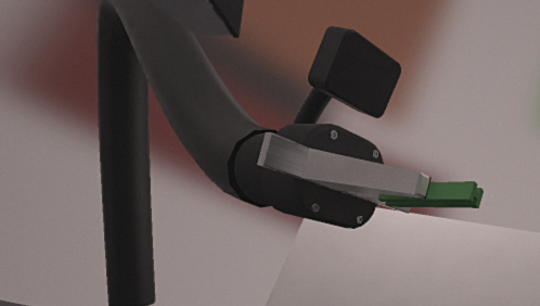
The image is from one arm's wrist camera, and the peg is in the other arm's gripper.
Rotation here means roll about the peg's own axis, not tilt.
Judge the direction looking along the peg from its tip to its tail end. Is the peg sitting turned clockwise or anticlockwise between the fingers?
clockwise
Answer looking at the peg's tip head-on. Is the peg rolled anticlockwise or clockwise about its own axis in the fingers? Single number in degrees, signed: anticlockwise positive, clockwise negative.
-14
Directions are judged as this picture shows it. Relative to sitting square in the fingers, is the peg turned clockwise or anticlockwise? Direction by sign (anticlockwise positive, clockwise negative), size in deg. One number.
-14
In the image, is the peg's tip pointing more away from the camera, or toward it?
toward
